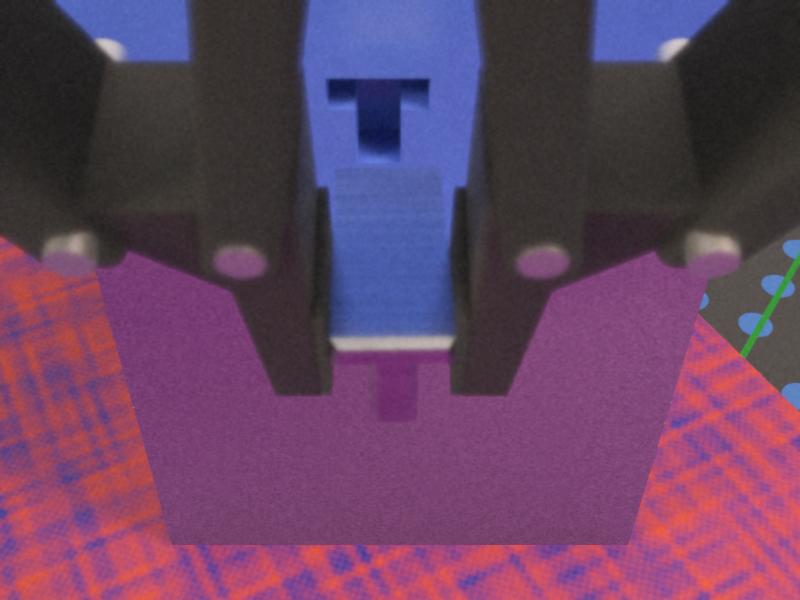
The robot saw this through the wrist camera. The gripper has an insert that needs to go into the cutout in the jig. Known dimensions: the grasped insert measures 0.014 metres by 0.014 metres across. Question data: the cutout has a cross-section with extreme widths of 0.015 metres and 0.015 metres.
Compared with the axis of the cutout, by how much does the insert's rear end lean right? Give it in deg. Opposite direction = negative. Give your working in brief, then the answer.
Tip at (388, 205)
30 mm back along its center line: (392, 360)
If it were straight, that would be at (387, 368)
The difference has a component of 4.9 px right
At about 8.53 px/mm, that's 4.9 / 8.53 = 0.6 mm
Its rear end leans asin(0.6 / 30) = 1° that way, so its tip points left
Final answer: 1
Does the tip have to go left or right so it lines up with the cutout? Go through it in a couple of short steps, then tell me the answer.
Tip at (388, 205), cutout at (378, 122)
Gap along the axis ≈ 16.1 mm
Pushed straight in, it lands at (388, 136)
Its miss has a component of 10.1 px right
Scale that way ≈ 6.71 px/mm
Offset = 10.1 / 6.71 = 1.5 mm
Final answer: Left
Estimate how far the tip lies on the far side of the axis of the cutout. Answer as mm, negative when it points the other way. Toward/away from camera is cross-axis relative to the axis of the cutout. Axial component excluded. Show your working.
Tip at (388, 205), cutout at (378, 122)
Gap along the axis ≈ 16.1 mm
Pushed straight in, it lands at (388, 136)
Its miss has a component of 14.3 px farther from the camera
Scale that way ≈ 5.55 px/mm
Offset = 14.3 / 5.55 = 2.6 mm
Final answer: 2.6
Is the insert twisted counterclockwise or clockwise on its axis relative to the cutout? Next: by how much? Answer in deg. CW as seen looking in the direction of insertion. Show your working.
Across its tip, its midline runs from (344, 206) to (431, 205)
Matched to the cutout, that would run from (344, 206) to (431, 205)
So it's rolled about 0°
Final answer: 0°
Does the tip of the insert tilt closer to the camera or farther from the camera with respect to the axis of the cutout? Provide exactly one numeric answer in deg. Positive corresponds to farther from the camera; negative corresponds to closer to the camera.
3
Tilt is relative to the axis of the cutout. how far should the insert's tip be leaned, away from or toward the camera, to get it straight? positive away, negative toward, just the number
-3°
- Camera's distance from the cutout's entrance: 15.3 cm
